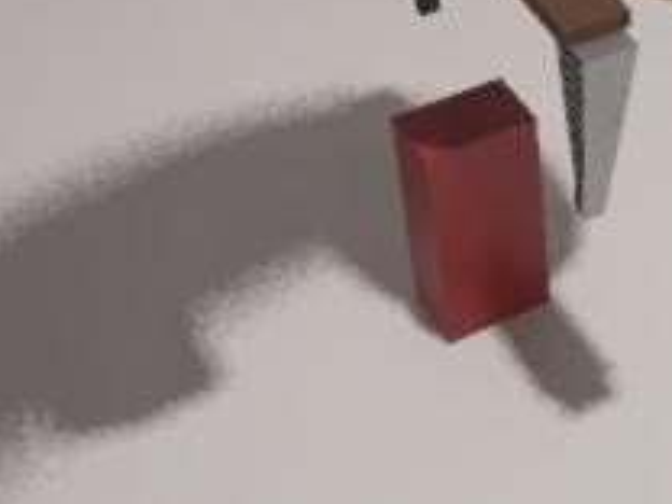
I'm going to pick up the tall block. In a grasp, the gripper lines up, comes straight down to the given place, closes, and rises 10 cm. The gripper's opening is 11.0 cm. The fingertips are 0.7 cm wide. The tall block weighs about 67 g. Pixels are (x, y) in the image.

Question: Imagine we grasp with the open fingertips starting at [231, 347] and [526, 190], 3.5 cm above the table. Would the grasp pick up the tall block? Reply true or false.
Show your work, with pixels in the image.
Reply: Way in: clear.
The fingers overlap it by 4.6 cm from their tips.
Width at the pads: 3.8 cm
Once gripped, the pads press on it head-on.
Weight: about 67 g
Center of mass: [474, 213], 0.3 cm horizontally from the middle of where it's gripped
The pads can hold that.
Answer: true
